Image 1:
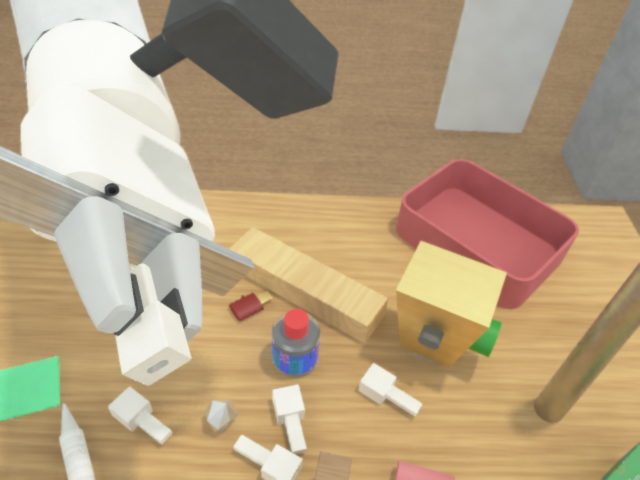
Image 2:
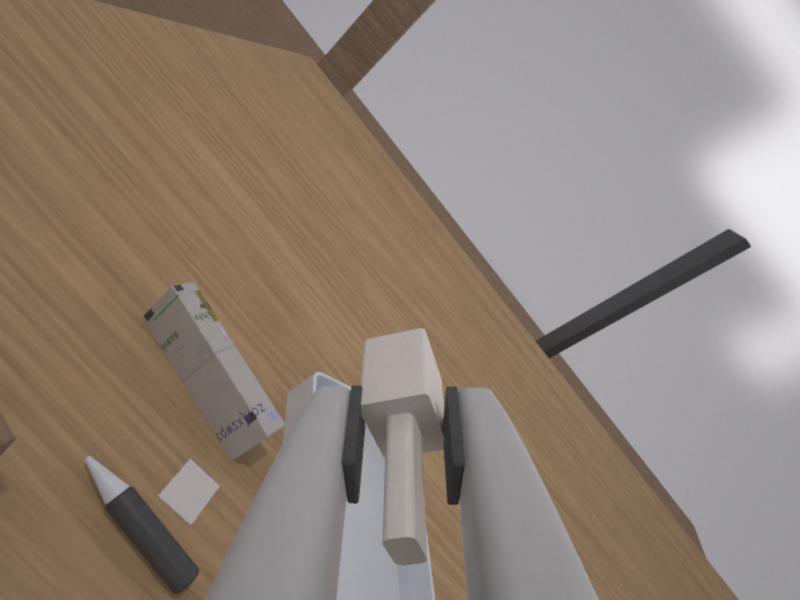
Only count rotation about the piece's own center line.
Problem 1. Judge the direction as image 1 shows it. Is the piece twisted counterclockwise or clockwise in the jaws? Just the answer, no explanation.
clockwise

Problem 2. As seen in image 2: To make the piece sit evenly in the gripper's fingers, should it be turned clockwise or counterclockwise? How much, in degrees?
clockwise, 16 degrees

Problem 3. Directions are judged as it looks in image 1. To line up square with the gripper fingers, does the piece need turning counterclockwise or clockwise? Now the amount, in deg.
counterclockwise, 16 degrees

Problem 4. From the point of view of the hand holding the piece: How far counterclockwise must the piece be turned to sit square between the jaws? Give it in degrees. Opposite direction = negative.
-16
